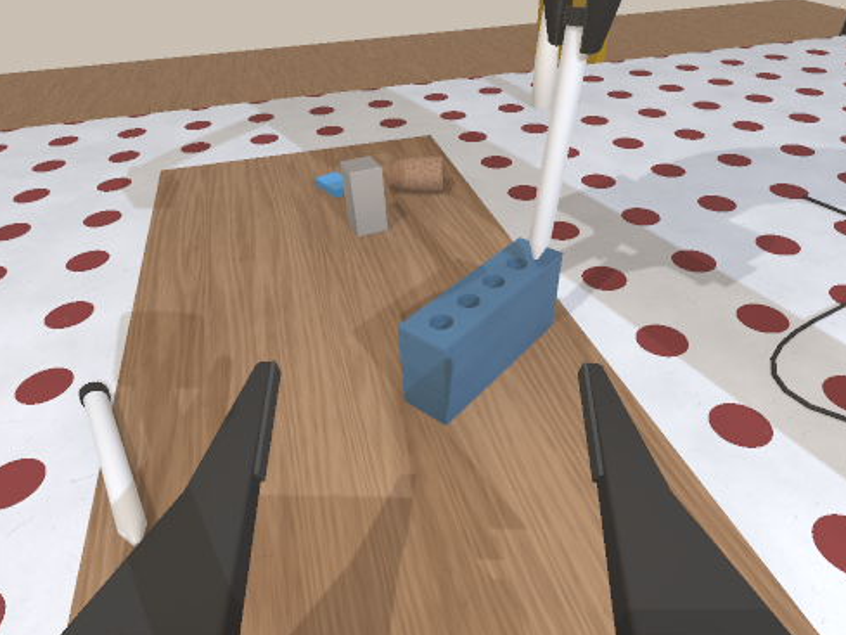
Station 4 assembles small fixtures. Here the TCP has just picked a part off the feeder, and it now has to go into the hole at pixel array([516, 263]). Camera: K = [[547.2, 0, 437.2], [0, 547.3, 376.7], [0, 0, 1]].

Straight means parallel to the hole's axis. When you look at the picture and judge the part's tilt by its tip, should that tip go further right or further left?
The tip should go further right.

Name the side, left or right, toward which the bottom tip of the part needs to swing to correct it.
right

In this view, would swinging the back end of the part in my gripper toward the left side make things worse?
No

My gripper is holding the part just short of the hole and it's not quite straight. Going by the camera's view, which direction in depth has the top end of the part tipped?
Away from the camera

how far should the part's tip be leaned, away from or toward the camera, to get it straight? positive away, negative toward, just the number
+8°

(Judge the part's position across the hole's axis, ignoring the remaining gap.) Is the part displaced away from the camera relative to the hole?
No

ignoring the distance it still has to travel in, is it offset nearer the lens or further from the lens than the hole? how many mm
nearer the lens, 3.5 mm

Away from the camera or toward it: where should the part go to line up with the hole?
Away from it

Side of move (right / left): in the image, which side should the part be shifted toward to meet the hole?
Left

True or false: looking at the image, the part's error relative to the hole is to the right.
True
